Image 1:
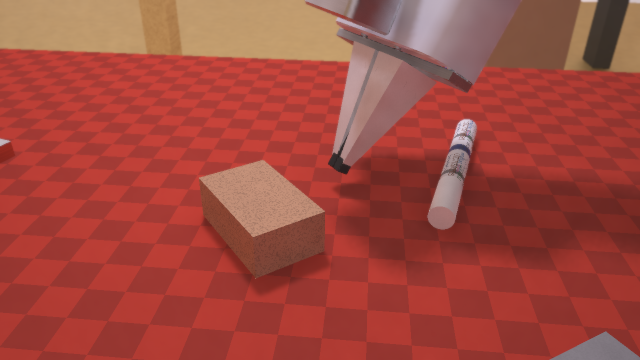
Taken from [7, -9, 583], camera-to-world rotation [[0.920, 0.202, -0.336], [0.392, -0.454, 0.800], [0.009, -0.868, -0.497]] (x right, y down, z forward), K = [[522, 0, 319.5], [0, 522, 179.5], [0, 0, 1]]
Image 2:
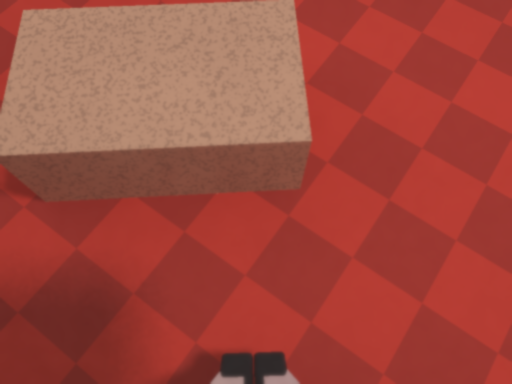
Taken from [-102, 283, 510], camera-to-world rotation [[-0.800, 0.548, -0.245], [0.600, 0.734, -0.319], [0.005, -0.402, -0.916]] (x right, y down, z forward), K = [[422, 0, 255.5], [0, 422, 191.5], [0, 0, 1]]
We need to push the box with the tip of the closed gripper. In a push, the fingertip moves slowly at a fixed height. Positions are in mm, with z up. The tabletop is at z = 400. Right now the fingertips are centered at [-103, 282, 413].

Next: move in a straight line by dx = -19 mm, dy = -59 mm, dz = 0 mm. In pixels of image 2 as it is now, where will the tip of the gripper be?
[177, 131]

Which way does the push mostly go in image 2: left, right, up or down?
up

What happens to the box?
It slides along with almost no turn.
